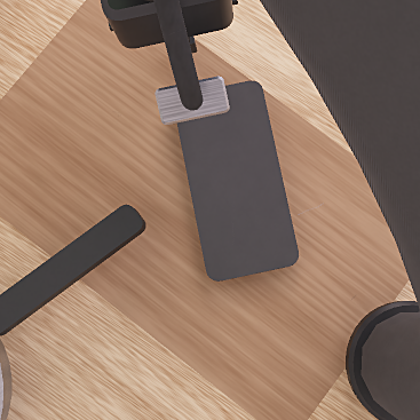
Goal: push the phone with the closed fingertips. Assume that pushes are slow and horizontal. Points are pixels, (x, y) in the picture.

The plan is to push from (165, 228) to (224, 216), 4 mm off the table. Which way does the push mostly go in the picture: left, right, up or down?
right

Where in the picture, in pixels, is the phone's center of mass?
(235, 179)

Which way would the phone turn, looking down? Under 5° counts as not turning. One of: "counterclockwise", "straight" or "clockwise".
counterclockwise
